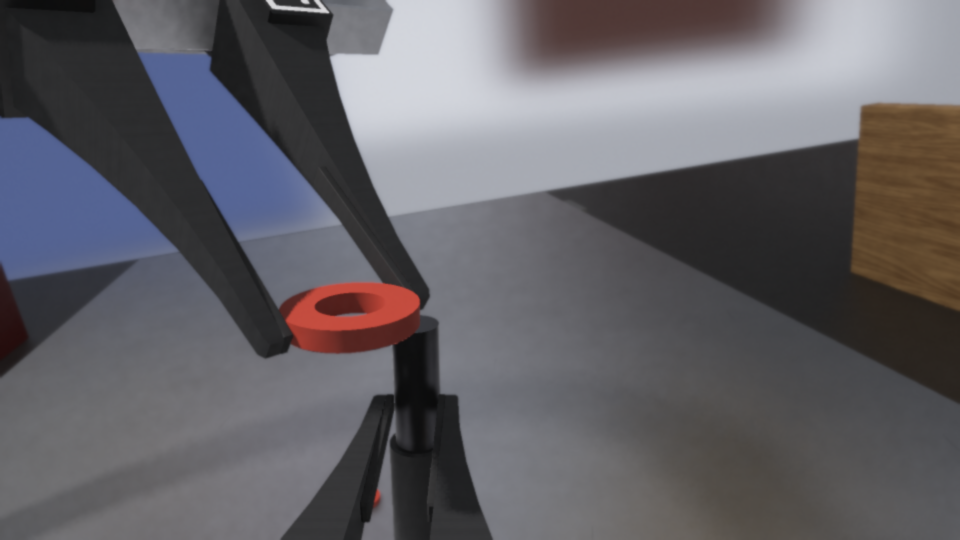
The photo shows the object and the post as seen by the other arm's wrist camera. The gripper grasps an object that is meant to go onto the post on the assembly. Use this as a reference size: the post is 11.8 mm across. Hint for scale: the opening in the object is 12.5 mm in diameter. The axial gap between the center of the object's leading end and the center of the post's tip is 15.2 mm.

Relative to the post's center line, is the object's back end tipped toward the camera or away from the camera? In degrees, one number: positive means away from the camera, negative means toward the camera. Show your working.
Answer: If it were straight, the object would be seen about 68° from end-on
It's seen about 68° from end-on
Its back end leans 68 - 68 = 0°
So: 0

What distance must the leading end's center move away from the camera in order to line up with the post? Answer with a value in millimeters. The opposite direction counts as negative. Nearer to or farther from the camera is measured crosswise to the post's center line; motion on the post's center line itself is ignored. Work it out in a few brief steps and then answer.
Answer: Leading end at (352, 325), post at (414, 323)
Gap along the axis ≈ 15.2 mm
Pushed straight on, it lands at (356, 401)
Its miss has a component of 72.4 px toward the camera
Scale that way ≈ 1.95 px/mm
Offset = 72.4 / 1.95 = 37.1 mm
So: +37.1
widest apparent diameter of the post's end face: 48 px
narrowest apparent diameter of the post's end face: 18 px
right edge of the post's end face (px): (438, 322)
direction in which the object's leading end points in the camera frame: [0.00, 0.96, 0.29]
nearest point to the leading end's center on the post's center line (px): (413, 264)
